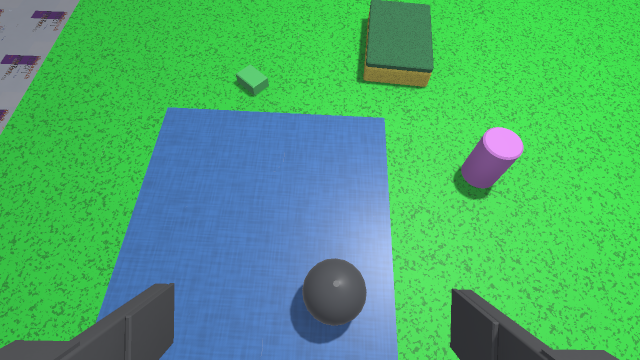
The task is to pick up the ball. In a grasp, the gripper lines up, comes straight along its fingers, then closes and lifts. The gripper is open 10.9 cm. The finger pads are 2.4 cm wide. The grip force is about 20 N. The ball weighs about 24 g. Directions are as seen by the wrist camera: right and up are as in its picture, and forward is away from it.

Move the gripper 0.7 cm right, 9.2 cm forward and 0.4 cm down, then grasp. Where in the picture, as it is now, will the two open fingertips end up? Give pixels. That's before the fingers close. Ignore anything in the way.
(243, 265) and (409, 268)

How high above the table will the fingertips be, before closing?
3.1 cm

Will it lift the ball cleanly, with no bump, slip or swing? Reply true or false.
true
